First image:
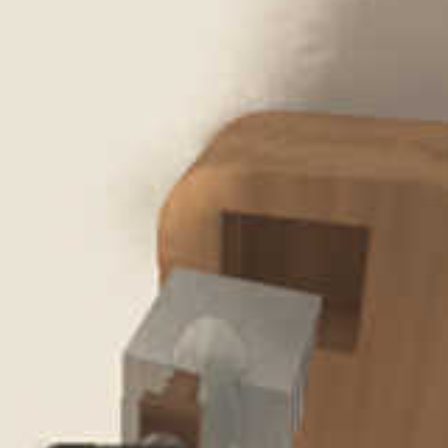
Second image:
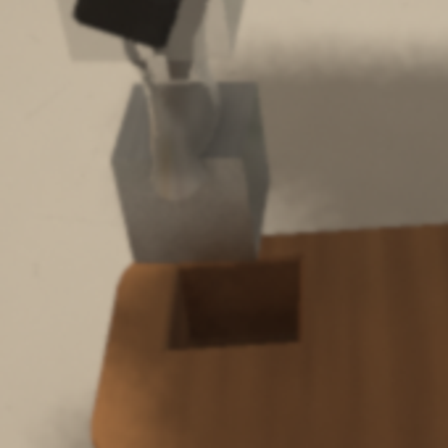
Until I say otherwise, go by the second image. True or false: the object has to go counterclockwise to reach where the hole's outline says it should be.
True.
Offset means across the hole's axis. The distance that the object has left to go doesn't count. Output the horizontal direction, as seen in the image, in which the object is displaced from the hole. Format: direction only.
left
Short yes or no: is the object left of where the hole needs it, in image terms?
Yes
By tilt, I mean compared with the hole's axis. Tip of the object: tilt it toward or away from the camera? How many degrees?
Toward, 3°
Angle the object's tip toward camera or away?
toward
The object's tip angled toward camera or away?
away
